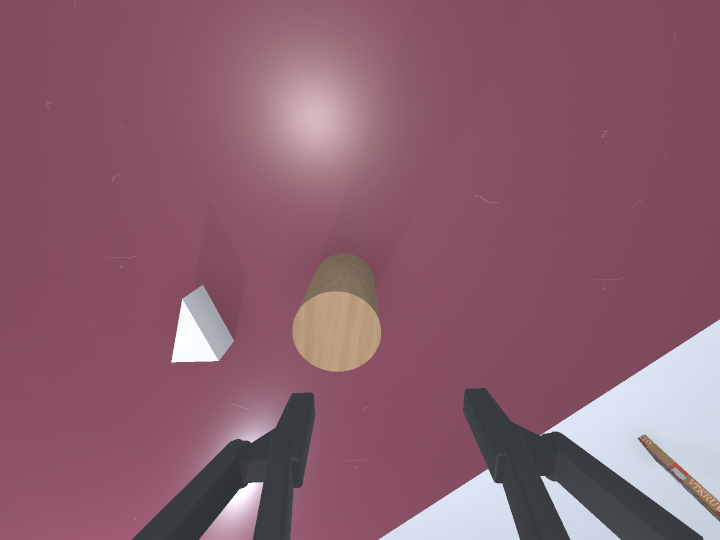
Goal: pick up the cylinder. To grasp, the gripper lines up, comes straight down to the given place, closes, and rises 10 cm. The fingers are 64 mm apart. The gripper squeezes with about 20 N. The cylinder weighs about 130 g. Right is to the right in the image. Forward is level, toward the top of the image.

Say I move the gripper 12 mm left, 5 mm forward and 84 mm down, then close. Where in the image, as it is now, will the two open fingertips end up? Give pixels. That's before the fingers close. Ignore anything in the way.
(313, 312) and (407, 310)

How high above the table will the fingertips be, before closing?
70 mm

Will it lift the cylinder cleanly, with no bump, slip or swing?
No
